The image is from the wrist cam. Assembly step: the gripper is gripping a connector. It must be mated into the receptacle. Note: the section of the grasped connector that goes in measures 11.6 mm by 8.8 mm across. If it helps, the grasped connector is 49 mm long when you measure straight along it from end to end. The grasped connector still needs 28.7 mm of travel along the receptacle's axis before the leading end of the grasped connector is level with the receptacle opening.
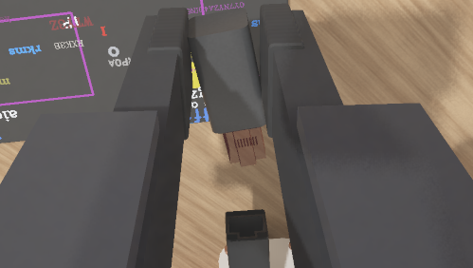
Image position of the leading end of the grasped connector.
(247, 154)
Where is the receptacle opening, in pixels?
(246, 224)
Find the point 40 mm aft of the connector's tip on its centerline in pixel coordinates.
(223, 50)
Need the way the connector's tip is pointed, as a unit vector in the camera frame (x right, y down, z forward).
[0.22, 0.84, 0.50]
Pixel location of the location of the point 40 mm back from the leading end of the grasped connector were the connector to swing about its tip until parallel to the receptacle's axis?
(240, 43)
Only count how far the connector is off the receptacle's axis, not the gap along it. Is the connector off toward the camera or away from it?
away
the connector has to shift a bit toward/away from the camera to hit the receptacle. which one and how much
toward, 2 mm
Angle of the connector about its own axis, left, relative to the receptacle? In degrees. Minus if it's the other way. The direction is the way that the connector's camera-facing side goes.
1
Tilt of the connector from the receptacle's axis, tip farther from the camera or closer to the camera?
Farther
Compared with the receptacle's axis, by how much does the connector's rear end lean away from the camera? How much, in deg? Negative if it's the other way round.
-4
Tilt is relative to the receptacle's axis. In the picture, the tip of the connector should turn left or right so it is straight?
left
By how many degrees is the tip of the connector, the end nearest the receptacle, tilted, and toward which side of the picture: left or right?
7° to the right
